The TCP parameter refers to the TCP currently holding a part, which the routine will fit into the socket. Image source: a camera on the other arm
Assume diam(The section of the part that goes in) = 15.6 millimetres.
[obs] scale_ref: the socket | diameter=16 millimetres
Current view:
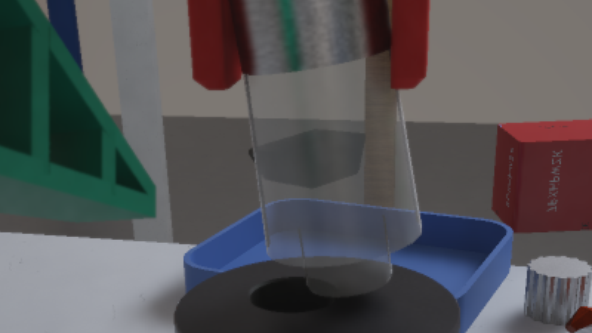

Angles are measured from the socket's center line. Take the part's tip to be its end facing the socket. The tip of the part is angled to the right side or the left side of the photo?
It is angled to the right side.

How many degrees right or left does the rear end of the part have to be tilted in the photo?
7.9° right.

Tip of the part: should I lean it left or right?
Left.

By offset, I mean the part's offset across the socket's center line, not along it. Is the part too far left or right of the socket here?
right

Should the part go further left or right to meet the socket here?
left

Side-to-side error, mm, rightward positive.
10.5 mm

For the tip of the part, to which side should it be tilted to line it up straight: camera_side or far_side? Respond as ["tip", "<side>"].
["tip", "far_side"]

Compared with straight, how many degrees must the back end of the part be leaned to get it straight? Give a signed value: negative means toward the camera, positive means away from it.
-2.0°

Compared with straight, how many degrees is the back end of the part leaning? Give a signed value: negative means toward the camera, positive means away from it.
+2.0°
